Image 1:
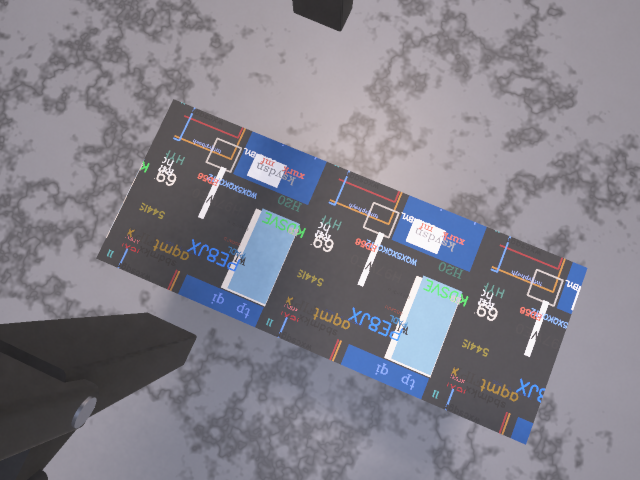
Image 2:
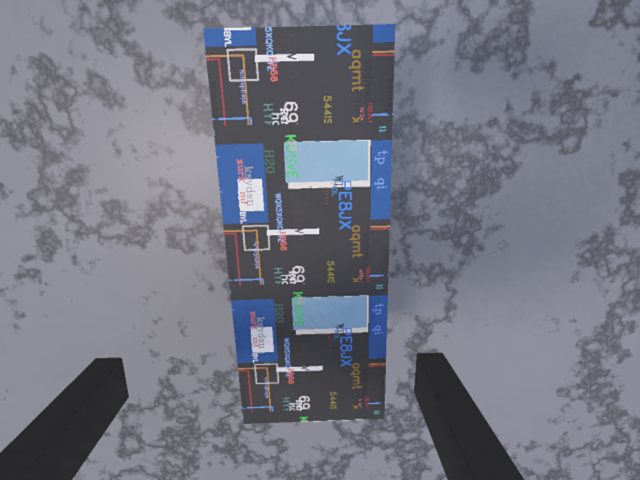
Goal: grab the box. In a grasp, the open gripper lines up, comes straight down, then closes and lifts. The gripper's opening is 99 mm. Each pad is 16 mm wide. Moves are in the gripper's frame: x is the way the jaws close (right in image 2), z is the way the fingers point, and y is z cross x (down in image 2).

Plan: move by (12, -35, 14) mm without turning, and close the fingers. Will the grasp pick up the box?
No.

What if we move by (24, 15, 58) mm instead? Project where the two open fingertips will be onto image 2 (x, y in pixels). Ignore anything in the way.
(234, 330) and (431, 327)

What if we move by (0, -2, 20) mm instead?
(149, 341) and (402, 337)
